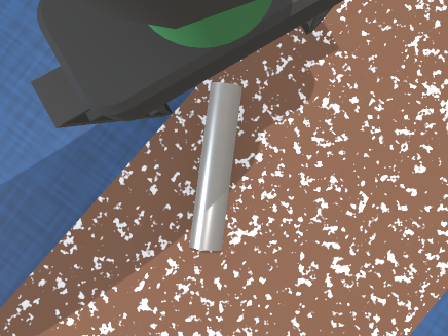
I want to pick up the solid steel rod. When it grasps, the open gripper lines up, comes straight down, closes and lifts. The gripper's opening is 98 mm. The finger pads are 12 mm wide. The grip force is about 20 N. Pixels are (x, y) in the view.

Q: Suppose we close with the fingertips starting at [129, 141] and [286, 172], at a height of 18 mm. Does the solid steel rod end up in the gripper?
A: No.
